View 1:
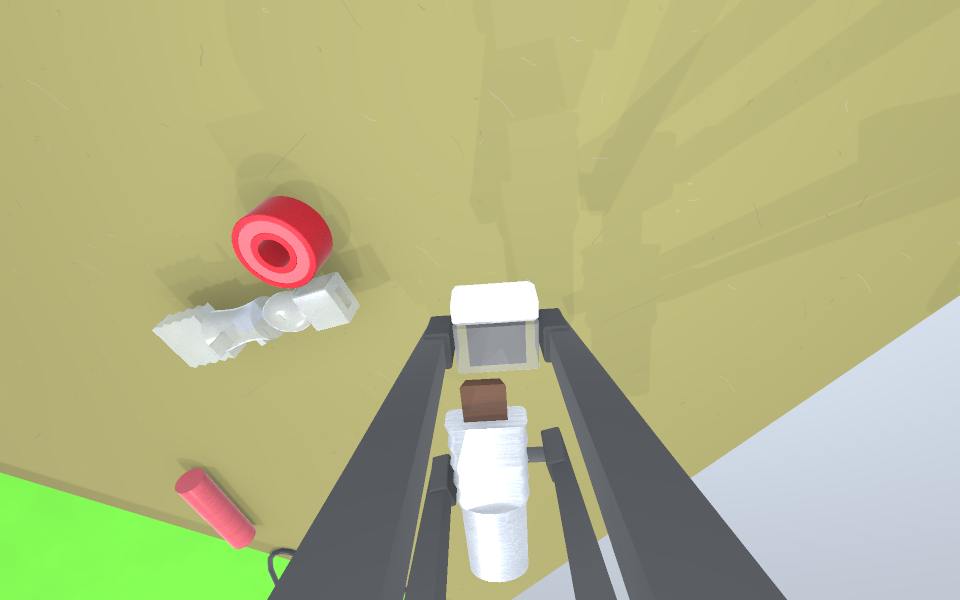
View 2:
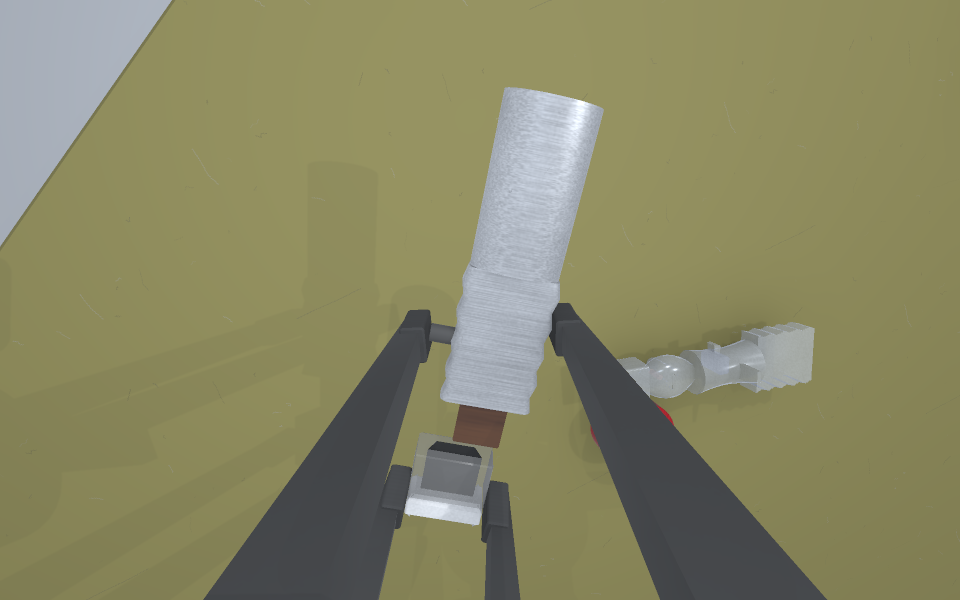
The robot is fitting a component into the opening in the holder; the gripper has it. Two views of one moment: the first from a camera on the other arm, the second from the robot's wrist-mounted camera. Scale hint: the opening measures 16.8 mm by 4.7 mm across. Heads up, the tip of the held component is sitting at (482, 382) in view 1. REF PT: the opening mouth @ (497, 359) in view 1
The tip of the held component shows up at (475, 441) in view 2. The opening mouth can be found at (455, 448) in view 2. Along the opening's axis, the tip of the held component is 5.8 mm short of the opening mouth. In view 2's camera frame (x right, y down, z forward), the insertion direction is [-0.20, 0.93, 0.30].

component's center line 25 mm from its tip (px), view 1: (487, 441)
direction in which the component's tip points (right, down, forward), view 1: [-0.07, -0.87, -0.48]
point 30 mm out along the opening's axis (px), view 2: (474, 362)
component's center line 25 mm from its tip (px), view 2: (492, 368)
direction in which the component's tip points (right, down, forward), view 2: [-0.20, 0.93, 0.30]
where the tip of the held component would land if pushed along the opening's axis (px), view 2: (471, 457)
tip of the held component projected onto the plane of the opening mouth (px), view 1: (481, 366)
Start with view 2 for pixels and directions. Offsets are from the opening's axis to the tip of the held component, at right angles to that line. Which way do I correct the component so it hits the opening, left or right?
left
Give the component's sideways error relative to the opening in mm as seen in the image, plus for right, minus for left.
+5.4 mm
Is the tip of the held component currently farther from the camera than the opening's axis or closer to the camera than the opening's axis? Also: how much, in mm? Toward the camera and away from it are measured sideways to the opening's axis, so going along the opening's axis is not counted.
2.4 mm closer
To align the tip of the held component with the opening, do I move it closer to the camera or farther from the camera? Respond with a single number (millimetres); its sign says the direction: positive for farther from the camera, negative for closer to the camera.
+2.4
